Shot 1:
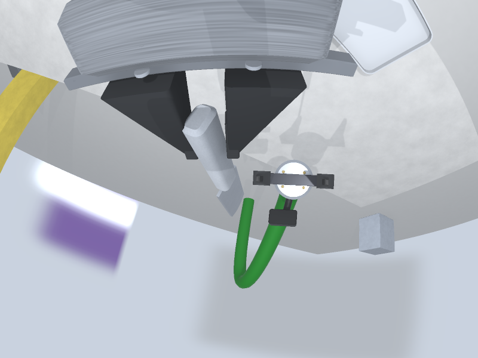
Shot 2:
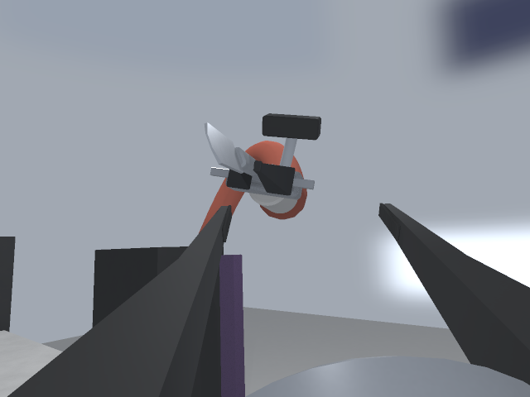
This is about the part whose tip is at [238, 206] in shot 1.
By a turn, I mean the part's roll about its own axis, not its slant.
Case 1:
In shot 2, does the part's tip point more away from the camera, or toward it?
toward
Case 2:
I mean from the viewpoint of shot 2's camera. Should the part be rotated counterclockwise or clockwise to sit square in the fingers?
clockwise
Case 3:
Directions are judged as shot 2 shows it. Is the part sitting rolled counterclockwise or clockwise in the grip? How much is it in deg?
28.3° counterclockwise
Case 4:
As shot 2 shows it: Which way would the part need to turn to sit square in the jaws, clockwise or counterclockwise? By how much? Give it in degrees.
28.3° clockwise
